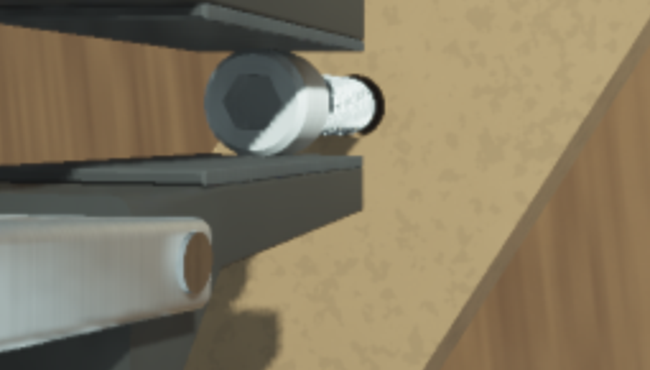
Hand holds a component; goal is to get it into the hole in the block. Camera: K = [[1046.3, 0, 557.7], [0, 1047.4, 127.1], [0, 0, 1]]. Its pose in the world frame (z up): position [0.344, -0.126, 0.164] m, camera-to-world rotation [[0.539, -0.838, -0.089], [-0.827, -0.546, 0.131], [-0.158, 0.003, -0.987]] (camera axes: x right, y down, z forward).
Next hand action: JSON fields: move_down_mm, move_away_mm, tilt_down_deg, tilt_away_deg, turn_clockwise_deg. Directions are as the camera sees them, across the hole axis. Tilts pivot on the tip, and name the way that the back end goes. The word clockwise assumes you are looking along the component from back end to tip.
{"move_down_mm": -0.1, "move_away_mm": 0.0, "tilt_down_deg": 0, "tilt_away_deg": 0, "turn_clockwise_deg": 0}

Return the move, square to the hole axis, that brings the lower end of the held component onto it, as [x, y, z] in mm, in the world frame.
[0.1, 0.1, 0.0]

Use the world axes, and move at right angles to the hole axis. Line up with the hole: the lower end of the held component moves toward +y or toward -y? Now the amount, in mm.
0.1 mm +y

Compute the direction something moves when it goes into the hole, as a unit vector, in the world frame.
[0.00, 0.00, -1.00]

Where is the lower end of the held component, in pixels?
(347, 106)

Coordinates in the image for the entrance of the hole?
(354, 106)

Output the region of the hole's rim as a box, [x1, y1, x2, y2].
[324, 74, 385, 137]

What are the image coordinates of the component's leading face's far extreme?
(322, 105)

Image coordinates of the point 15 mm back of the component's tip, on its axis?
(305, 104)

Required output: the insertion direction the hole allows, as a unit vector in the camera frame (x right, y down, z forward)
[0.16, 0.00, 0.99]

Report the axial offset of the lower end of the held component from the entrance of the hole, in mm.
2.7

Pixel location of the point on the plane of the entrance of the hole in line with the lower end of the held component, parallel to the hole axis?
(354, 106)
